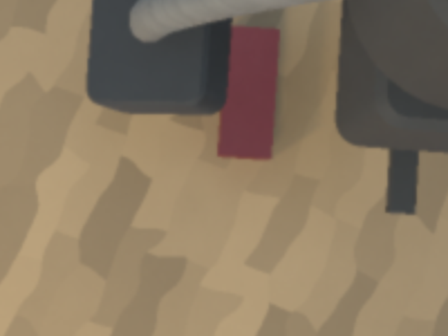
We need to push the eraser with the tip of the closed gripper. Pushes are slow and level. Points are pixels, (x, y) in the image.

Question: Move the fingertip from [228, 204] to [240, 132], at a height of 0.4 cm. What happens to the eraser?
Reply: It slides along with almost no turn.
